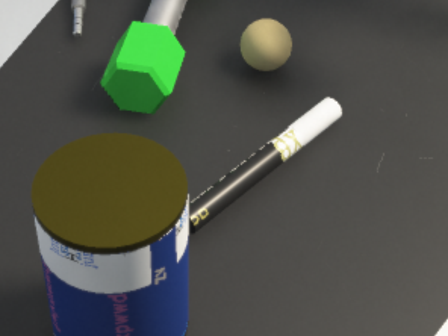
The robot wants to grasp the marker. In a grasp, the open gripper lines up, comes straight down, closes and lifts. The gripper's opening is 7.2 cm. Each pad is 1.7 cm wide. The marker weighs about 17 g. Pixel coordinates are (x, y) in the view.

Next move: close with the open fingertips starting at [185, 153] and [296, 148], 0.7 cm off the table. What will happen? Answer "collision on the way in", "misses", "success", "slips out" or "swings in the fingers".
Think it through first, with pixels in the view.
Way in: a finger hits the marker at [296, 130].
Answer: collision on the way in
